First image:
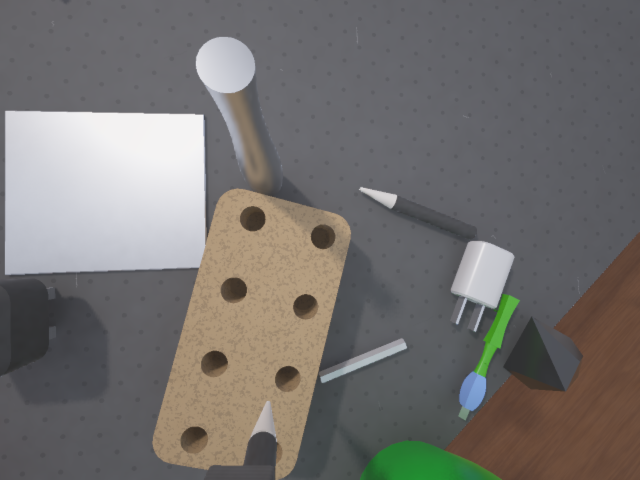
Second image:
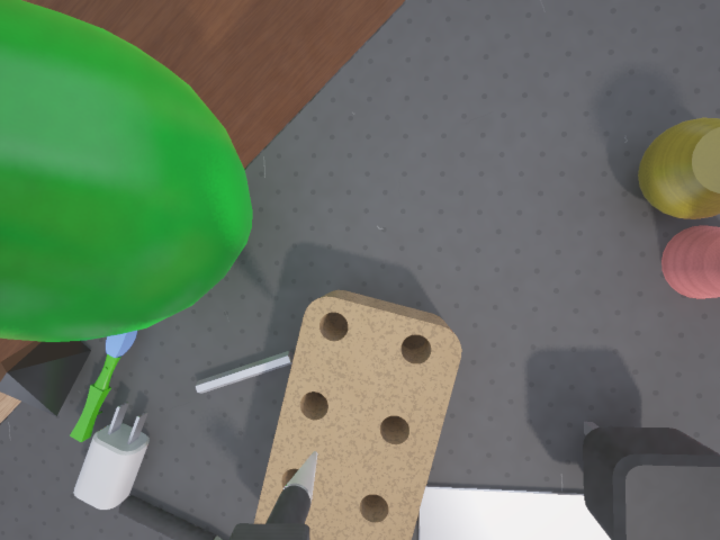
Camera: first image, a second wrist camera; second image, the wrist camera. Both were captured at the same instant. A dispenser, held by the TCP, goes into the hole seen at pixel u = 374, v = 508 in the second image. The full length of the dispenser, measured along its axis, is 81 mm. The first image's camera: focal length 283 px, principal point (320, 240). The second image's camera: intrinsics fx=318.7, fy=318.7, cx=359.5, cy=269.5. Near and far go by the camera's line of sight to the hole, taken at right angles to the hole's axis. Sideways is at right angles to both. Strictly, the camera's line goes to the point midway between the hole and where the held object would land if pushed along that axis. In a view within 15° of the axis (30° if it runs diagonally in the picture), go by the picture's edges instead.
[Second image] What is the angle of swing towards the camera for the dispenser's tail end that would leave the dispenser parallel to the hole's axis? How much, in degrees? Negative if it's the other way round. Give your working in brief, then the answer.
If it were straight, the dispenser would be seen about 34° from end-on
It's seen about 32° from end-on
Its tail end leans 34 - 32 = 2° closer to the camera, so its leading end points farther from the camera
=> -2
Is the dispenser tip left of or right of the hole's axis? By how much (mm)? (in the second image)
27.4 mm left
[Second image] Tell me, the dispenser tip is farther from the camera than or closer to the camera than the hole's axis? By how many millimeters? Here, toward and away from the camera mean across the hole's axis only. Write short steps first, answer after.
The second image: leading end at (315, 453), hole at (374, 508)
The first image: leading end at (268, 403), hole at (233, 290)
Let g be the gap along the axis, d the offset away from the second image's camera, and s the offset to the right in the second image
s ≈ -27.4 mm
In the second image it looks -13.0 mm out along the axis: 0.63 g + 0.77 d + 0.1 s = -13.0
In the first image it looks 15.4 mm out along the axis: 0.23 g - 0.72 d + 0.65 s = 15.4
Solving: g = 28.8 mm, d = -36.9 mm
=> 36.9 mm closer
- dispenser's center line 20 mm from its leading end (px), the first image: (263, 437)
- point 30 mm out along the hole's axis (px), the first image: (219, 301)
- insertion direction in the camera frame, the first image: [-0.11, 0.03, 0.99]
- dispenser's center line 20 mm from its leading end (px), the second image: (298, 492)
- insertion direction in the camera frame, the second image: [0.11, -0.03, 0.99]
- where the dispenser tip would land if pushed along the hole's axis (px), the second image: (330, 414)
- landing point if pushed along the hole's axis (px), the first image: (272, 372)
